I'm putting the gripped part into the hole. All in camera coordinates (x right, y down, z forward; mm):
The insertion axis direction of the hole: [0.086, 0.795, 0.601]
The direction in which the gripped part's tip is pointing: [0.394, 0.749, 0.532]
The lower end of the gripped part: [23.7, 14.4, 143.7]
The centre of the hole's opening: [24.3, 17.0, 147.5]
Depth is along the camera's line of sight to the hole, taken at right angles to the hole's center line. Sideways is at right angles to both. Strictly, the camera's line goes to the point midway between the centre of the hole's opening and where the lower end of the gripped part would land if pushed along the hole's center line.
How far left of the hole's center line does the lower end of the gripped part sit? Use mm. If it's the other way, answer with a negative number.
0.0
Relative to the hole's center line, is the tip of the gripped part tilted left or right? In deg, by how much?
18° right
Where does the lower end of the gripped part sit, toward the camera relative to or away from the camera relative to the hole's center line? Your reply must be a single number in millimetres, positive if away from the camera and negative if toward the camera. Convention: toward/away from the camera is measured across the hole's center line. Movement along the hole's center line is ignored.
-1.4
